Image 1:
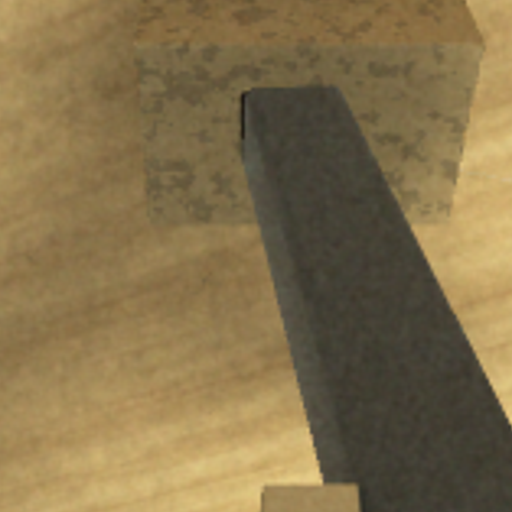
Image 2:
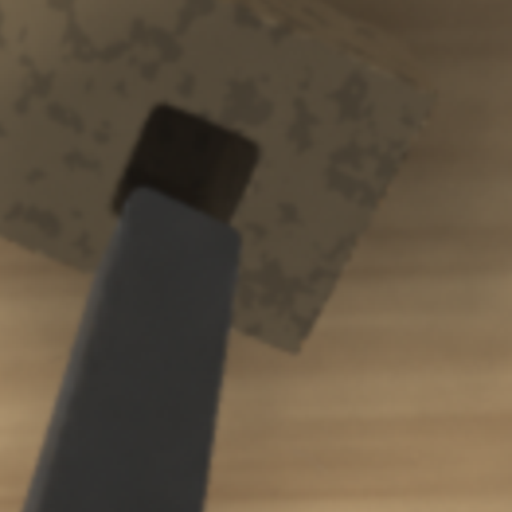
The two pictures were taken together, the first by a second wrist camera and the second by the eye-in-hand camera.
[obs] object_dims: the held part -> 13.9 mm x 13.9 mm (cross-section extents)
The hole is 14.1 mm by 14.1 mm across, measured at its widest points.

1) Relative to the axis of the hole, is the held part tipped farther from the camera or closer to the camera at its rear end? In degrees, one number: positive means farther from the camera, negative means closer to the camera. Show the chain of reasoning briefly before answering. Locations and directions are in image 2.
Leading end at (167, 260)
50 mm back along its center line: (111, 503)
If it were straight, that would be at (189, 480)
The difference has a component of 14.7 px farther from the camera
At about 9.87 px/mm, that's 14.7 / 9.87 = 1.5 mm
Its rear end leans asin(1.5 / 50) = 2° that way, so its leading end points closer to the camera
So: 2

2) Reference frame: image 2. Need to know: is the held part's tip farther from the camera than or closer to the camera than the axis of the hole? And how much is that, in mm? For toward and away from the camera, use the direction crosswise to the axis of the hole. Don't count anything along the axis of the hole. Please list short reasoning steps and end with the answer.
Image 2: leading end at (167, 260), hole at (185, 182)
Image 1: leading end at (291, 130), hole at (286, 130)
Let g be the gap along the axis, d the offset away from image 2's camera, and s the offset to the right in image 2
s ≈ -3.3 mm
In image 2 it looks 7.9 mm out along the axis: 0.33 g + 0.95 d + 0.03 s = 7.9
In image 1 it looks 0.0 mm out along the axis: 0.54 g - 0.76 d + 0.36 s = 0.0
Solving: g = 9.4 mm, d = 5.1 mm
So: farther, 5.1 mm

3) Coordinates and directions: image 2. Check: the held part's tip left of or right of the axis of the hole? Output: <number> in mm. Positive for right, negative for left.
-3.3

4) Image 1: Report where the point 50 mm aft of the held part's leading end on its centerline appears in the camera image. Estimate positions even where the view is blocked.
(376, 360)

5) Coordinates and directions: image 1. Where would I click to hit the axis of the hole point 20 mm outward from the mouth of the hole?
(293, 208)

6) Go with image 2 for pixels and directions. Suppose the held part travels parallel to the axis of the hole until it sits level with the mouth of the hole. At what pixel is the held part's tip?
(163, 229)

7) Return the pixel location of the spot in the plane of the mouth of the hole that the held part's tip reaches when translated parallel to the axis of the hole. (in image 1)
(288, 96)

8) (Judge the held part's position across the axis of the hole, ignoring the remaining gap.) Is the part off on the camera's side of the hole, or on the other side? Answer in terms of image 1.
the camera's side
